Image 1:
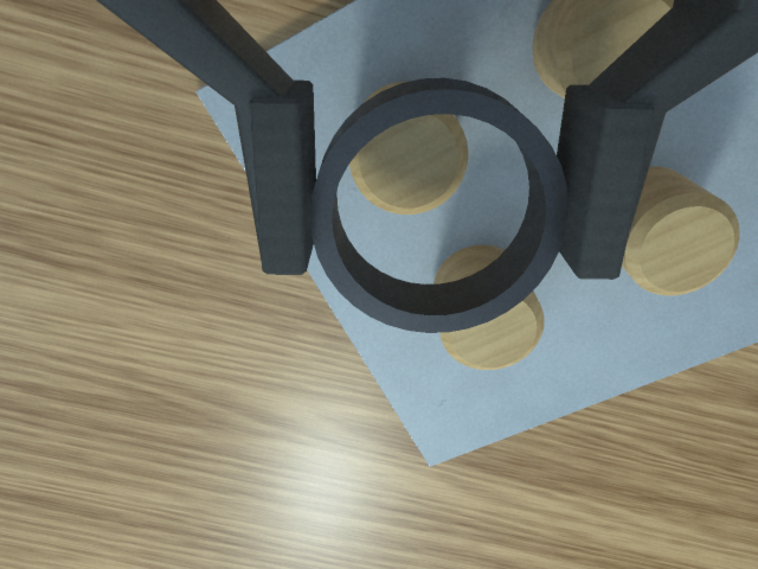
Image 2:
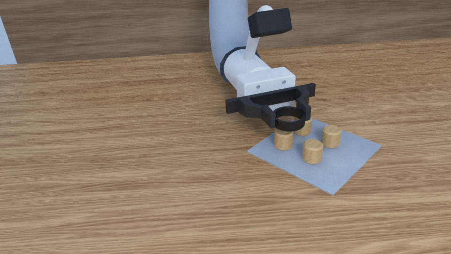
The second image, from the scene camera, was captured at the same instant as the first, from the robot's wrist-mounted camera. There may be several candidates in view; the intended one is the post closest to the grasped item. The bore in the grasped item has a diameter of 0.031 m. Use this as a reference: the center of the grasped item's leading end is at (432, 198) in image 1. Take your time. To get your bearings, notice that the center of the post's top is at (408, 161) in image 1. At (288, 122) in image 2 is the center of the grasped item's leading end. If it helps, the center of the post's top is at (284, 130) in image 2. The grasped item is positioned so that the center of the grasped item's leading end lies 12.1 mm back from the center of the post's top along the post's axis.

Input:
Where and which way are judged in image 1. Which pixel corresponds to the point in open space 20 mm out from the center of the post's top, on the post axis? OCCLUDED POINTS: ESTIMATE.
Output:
(414, 196)
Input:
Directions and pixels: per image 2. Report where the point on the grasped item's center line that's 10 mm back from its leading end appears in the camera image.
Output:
(288, 115)
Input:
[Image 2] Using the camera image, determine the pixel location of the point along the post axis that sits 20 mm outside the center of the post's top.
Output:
(284, 116)
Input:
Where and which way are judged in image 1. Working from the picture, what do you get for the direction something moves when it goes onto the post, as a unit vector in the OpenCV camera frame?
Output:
[0.00, -0.45, 0.89]
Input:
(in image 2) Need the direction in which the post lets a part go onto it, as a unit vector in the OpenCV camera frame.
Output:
[0.04, 0.85, 0.53]
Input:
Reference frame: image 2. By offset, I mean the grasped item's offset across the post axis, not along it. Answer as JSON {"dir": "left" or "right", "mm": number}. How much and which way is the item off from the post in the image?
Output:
{"dir": "right", "mm": 4.4}
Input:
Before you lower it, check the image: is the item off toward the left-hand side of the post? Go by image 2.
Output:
No
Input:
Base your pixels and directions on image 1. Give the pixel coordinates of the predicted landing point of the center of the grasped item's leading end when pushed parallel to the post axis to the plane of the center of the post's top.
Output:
(427, 177)
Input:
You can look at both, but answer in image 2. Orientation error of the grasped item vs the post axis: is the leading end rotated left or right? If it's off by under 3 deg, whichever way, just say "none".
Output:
none
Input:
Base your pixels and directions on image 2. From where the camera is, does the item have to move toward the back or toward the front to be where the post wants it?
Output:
back
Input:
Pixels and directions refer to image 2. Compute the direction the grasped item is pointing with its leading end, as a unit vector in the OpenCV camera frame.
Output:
[0.04, 0.85, 0.53]
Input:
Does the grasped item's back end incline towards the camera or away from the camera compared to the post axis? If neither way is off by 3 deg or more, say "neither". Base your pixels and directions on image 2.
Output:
neither
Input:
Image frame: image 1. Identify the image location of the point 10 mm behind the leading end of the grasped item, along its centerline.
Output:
(438, 220)
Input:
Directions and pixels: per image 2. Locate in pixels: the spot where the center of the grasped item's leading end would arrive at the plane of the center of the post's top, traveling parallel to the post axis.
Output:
(287, 131)
